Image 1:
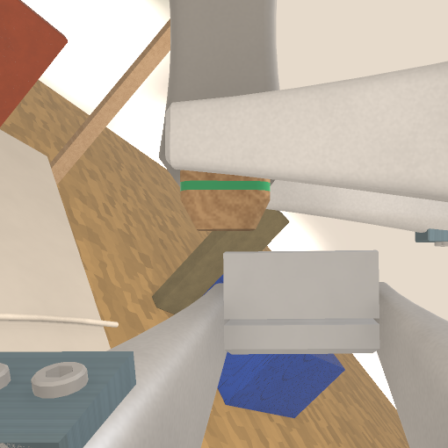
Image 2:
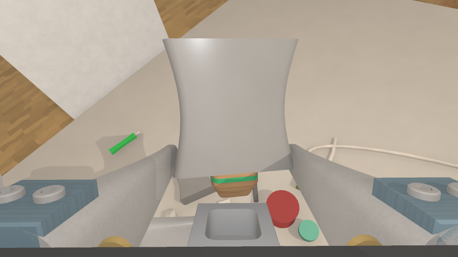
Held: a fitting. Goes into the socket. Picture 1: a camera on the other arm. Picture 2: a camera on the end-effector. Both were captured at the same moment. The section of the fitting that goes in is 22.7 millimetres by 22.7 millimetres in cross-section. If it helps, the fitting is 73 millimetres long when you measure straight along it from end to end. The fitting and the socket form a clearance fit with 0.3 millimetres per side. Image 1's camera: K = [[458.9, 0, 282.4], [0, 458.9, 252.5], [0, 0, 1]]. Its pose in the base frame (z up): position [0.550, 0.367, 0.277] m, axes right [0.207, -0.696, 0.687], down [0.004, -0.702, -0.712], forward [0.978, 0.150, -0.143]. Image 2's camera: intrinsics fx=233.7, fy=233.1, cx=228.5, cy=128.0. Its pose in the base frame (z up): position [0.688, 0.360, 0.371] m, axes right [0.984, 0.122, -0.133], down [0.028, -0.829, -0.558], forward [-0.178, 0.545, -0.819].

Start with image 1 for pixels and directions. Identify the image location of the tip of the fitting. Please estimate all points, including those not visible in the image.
x=226, y=230
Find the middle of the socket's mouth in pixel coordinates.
x=299, y=251
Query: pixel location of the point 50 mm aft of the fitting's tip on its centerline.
x=223, y=44
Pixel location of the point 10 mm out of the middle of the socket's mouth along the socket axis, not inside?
x=299, y=214
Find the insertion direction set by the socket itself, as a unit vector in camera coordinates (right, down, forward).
[0.01, 1.00, -0.01]
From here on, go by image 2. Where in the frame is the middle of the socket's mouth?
x=232, y=222
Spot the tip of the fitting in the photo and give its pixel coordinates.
x=232, y=190
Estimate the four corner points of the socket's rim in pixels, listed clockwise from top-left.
x=208, y=209, x=256, y=208, x=262, y=239, x=203, y=240
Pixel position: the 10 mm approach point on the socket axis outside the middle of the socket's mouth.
x=232, y=202
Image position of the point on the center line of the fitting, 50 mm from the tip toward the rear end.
x=230, y=94
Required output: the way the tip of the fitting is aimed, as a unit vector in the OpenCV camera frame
[0.03, 0.98, 0.19]
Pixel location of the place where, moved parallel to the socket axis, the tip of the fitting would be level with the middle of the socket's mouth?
x=232, y=200
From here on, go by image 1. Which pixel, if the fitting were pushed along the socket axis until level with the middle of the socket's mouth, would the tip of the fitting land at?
x=226, y=252
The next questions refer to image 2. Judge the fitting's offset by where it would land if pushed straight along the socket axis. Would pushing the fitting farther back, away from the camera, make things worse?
Yes
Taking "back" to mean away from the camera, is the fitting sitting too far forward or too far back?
too far back
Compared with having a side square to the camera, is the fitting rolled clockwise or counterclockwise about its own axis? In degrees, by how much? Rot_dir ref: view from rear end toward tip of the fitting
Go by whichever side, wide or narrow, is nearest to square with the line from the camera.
Counterclockwise, 9°
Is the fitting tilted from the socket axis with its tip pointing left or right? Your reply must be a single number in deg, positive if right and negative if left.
1
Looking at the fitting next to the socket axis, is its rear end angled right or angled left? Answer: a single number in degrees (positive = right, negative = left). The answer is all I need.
-1
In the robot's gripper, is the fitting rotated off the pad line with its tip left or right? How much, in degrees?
Right, 1°
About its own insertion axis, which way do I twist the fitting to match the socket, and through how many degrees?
Clockwise, through 9 degrees.
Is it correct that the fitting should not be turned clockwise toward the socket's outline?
No
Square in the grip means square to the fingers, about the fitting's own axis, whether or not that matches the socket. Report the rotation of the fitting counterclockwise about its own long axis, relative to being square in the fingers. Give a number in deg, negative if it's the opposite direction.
9
